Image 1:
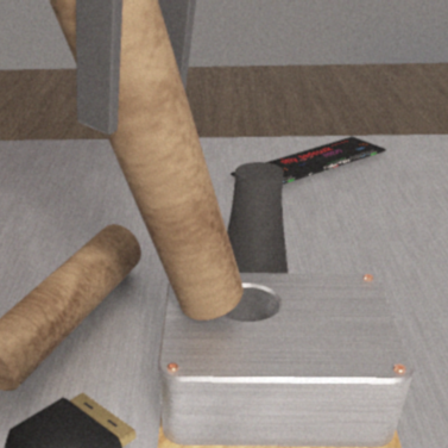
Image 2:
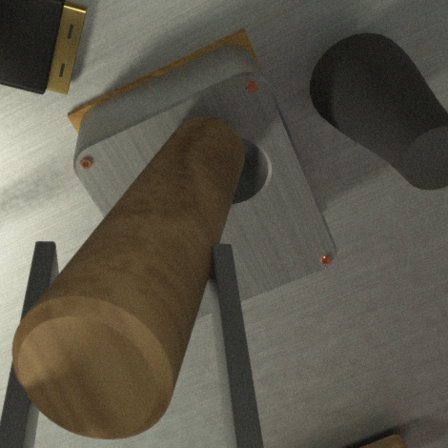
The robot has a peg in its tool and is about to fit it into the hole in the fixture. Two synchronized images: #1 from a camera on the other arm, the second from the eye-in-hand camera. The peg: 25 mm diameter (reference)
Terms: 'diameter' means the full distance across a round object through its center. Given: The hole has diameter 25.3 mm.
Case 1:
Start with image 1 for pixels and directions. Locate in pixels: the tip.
[212, 299]

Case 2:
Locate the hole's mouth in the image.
[247, 301]

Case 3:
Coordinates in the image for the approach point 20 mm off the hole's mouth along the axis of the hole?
[249, 254]

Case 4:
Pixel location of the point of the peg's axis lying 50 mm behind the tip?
[170, 183]

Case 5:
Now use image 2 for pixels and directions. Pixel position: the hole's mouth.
[232, 174]

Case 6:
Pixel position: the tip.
[206, 152]

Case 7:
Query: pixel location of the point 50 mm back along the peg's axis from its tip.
[175, 211]

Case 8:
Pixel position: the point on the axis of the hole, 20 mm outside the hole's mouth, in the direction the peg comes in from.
[242, 205]

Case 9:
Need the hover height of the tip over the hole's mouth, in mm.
3 mm

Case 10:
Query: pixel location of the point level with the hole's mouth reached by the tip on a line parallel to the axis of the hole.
[205, 147]

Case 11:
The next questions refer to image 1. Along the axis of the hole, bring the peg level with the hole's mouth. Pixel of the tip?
[212, 307]

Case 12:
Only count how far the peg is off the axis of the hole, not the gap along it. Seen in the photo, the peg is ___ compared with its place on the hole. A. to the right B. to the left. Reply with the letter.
B

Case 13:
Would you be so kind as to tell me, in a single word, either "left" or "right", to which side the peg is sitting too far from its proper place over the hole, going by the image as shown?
left

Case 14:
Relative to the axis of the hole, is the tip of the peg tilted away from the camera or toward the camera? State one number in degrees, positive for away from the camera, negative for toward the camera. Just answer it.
11

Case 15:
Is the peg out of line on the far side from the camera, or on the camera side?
On the camera side, 4 mm.

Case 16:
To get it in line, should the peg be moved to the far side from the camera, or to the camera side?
To the far side from the camera, 4 mm.

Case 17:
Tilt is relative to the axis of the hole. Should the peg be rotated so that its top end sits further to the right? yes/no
yes

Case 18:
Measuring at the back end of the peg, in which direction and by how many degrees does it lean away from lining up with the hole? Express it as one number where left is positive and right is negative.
+15°

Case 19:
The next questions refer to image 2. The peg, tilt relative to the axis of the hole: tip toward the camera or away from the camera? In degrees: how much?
away, 14°

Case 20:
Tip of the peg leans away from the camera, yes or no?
Yes
